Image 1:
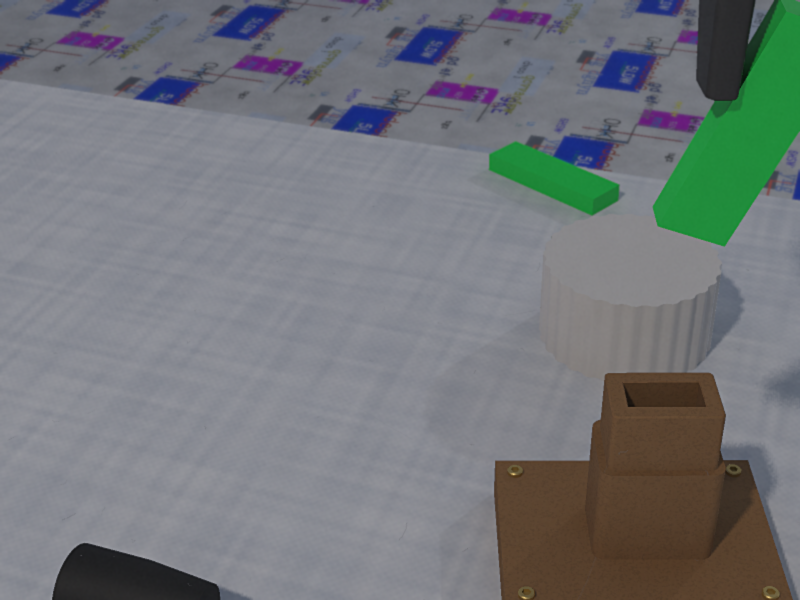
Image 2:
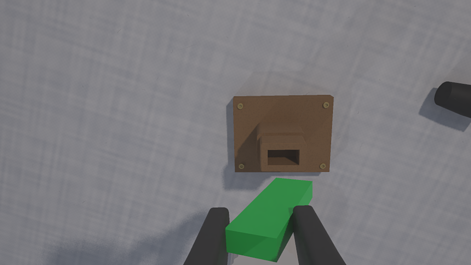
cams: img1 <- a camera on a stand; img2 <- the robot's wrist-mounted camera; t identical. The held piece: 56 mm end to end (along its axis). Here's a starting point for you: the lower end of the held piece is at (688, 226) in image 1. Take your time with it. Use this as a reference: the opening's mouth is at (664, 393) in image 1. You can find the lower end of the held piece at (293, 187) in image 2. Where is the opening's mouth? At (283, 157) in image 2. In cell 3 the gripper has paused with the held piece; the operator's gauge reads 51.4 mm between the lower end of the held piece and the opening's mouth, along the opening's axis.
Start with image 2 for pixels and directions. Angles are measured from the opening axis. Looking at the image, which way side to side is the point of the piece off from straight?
Right

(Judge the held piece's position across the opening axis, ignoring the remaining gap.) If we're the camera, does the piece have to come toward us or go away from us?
away from us

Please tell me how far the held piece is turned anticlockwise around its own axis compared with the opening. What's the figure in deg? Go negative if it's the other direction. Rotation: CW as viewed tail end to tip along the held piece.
2

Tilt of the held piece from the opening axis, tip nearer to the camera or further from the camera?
further

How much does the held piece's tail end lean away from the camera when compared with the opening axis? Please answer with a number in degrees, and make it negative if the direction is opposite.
-11

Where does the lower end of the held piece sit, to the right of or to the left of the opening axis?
right

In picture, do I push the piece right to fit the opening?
No
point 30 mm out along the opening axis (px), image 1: (676, 295)
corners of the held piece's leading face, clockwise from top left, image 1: (652, 206), (718, 226), (724, 246), (657, 226)
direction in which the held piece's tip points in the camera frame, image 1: [-0.34, 0.73, 0.60]
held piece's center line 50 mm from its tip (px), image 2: (256, 236)
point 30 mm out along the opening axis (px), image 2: (288, 176)
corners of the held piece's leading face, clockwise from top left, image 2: (276, 177), (312, 181), (312, 197), (276, 193)
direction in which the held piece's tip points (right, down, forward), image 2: [0.41, -0.17, 0.90]
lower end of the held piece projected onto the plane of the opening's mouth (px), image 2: (283, 151)
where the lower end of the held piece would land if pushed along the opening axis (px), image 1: (665, 403)
